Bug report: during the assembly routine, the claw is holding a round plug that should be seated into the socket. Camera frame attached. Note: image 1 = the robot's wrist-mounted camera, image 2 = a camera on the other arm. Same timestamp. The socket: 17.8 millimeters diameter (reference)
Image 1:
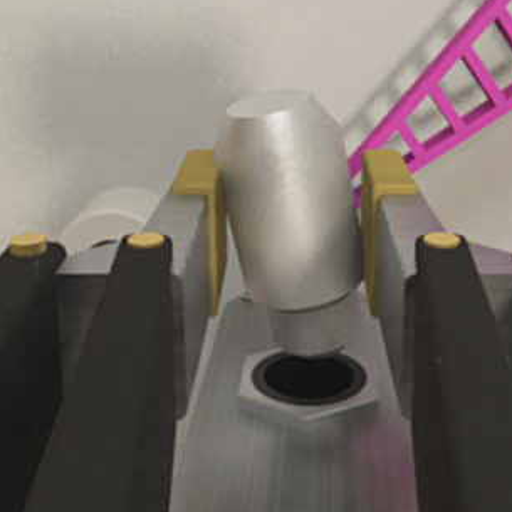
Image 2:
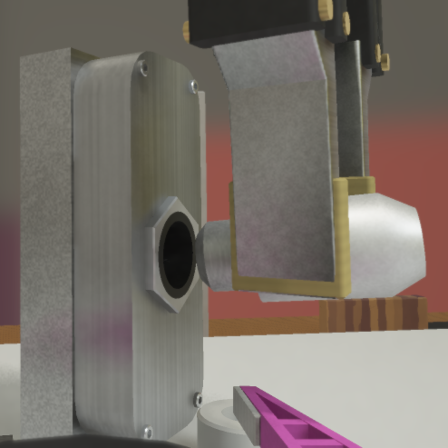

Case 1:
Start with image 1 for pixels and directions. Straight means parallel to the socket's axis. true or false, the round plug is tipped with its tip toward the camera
false
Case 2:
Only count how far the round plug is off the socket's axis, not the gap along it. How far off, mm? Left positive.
-2.3 mm
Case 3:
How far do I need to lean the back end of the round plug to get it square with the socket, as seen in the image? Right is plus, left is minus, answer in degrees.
11°
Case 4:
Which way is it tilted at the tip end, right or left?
right
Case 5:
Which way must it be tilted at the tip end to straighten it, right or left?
left
